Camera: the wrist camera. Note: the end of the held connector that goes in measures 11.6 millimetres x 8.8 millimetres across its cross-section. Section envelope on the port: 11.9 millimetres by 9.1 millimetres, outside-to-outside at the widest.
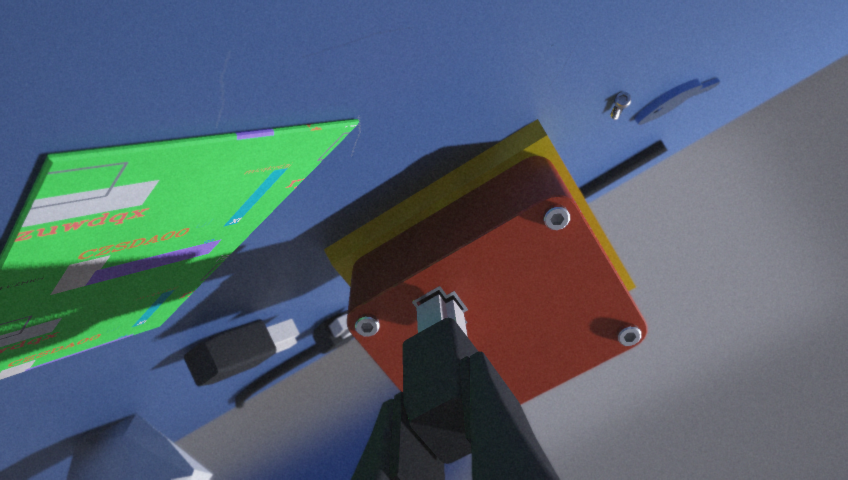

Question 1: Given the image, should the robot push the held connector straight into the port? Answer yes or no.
Yes. It's lined up and straight, so guide it straight in.
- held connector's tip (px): (439, 316)
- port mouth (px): (439, 312)
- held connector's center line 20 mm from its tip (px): (445, 365)
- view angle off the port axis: 34 deg
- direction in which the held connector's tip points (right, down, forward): [-0.04, -0.46, 0.89]
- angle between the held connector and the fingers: 4 deg
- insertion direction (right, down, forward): [-0.04, -0.46, 0.89]
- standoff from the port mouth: 1.8 mm
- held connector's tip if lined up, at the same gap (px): (440, 316)
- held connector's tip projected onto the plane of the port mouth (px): (439, 312)
